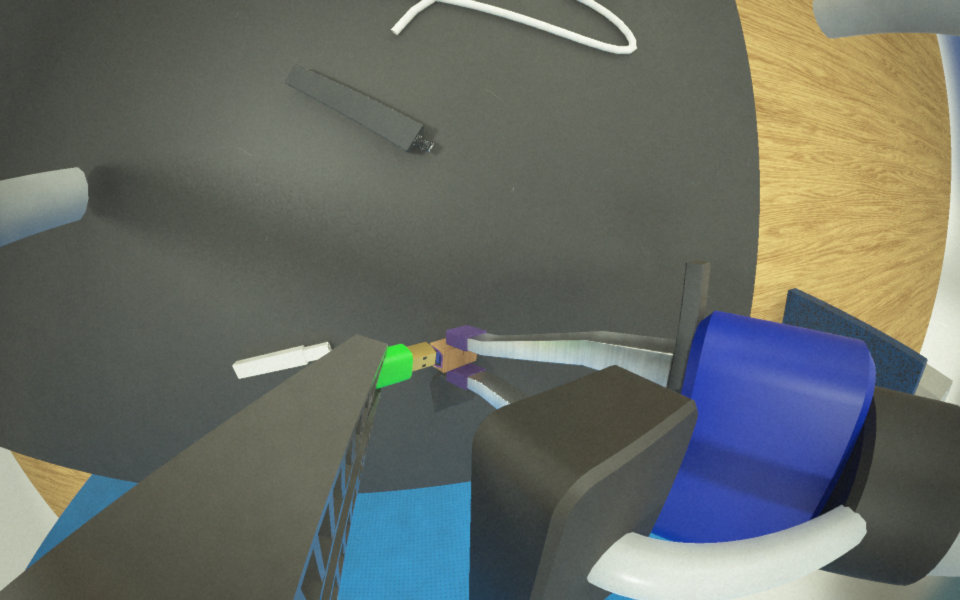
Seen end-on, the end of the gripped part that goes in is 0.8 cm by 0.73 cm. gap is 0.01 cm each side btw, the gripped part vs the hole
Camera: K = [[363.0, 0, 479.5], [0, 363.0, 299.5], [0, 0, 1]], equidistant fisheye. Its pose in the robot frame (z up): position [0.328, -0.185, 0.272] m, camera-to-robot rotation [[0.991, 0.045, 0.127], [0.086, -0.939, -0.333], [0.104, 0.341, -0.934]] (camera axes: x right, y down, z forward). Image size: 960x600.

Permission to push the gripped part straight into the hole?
No. Swing the gripped part's rear end 2.5° toward the camera, pivoting on its tip. Turn it 4.2° counterclockwise, as seen from its rear end. Move the gripped part 2.5 mm down in the image and 29.6 mm away from the camera. Then guide it straight in.

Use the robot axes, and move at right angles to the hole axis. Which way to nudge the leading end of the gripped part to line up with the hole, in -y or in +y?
-y

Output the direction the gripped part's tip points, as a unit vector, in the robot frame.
[0.79, -0.04, -0.62]

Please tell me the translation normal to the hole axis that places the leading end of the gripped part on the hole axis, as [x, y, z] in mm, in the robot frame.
[-15.6, -18.9, -16.7]

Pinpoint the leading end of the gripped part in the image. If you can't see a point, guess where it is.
(430, 354)

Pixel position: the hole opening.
(436, 357)

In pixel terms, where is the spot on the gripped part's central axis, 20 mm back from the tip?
(388, 366)

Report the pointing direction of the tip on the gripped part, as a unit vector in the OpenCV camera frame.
[0.71, -0.14, 0.69]

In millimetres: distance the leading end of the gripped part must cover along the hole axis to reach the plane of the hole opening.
24.7 mm

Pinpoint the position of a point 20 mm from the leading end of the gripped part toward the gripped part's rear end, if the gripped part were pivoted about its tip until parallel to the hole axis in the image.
(389, 367)

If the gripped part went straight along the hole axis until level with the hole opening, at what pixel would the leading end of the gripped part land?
(472, 340)
